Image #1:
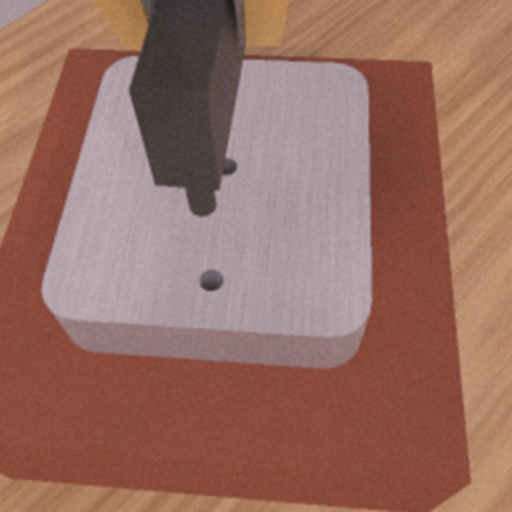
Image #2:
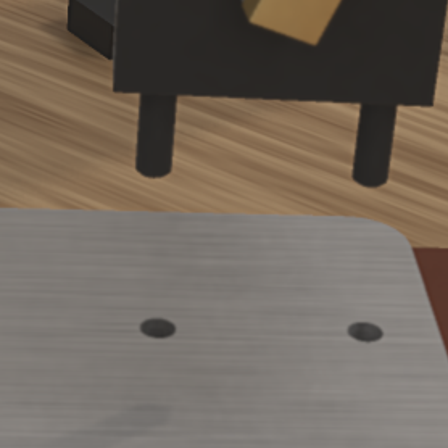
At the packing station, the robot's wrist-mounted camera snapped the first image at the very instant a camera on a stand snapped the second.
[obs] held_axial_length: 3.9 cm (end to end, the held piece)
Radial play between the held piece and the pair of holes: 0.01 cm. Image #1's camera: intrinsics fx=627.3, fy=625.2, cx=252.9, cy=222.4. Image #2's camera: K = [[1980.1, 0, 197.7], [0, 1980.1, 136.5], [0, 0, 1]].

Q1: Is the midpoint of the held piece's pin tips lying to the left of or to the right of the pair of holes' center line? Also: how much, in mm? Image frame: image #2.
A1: 2 mm left
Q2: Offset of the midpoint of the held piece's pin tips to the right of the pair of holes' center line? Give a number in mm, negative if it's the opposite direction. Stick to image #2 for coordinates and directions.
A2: -2
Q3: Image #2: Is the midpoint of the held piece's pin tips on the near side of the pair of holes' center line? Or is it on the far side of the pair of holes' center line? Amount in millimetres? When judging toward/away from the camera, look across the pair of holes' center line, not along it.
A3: 1 mm to the far side
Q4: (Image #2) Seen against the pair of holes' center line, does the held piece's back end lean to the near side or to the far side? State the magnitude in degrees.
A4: 0°
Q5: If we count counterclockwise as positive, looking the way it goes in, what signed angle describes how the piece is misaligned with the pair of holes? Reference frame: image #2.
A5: -2°
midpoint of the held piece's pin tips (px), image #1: [215, 142]
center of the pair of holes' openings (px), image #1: [219, 220]
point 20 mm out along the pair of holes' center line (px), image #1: [212, 170]
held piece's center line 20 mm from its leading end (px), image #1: [206, 71]
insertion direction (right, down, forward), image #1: [0.03, 0.53, 0.84]
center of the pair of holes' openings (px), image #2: [262, 330]
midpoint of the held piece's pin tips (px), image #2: [261, 176]
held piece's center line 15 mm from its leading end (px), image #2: [270, 86]
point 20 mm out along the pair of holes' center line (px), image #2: [273, 219]
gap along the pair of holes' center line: 27 mm
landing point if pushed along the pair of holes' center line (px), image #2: [246, 326]
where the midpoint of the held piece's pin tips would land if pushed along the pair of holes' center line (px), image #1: [224, 212]
